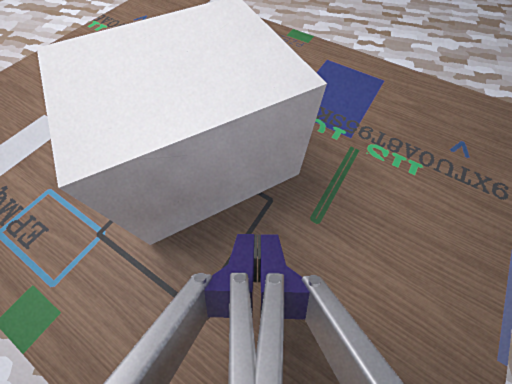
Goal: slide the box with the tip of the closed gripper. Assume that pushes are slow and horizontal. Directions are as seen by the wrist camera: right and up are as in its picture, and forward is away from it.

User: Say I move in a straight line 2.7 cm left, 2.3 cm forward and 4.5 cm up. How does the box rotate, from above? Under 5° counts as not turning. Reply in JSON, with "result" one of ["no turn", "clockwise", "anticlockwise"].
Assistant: {"result": "no turn"}
